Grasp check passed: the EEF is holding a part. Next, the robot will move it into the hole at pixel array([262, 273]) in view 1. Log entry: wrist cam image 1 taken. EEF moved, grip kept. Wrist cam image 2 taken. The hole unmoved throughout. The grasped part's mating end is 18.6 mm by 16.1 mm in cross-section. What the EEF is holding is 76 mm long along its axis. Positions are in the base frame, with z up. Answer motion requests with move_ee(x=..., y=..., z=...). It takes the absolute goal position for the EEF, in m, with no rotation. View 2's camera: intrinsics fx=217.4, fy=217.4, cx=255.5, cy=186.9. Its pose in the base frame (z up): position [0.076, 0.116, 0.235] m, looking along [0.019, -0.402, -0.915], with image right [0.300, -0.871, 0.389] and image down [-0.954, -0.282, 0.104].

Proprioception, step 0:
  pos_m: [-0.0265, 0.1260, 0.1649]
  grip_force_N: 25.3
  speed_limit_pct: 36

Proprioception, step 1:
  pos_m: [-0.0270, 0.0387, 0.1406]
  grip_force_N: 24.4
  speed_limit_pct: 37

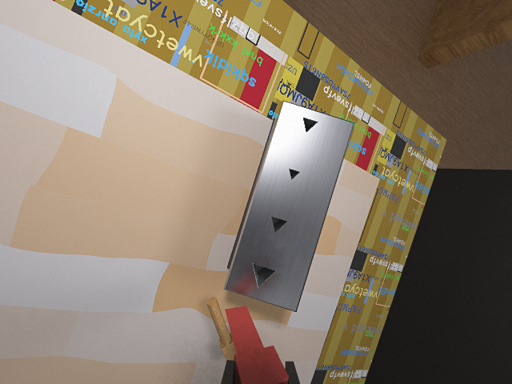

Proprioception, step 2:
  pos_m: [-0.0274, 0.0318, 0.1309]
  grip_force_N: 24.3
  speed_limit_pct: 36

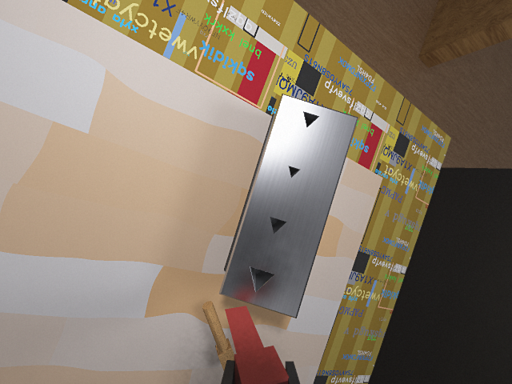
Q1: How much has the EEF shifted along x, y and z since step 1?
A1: [-0.0004, -0.0069, -0.0097]
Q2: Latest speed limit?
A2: 36%
